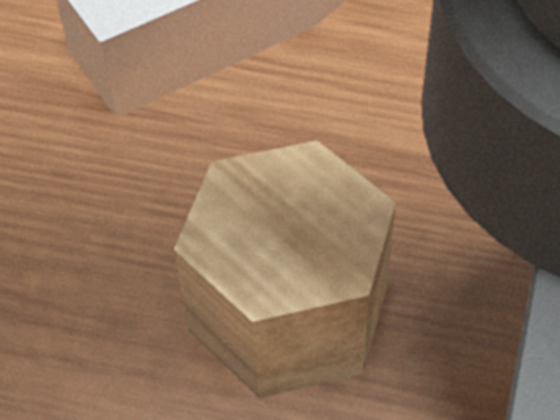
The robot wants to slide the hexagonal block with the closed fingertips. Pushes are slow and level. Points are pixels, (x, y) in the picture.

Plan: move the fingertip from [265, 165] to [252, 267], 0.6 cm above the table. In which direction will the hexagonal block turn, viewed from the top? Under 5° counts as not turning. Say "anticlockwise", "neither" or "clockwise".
anticlockwise
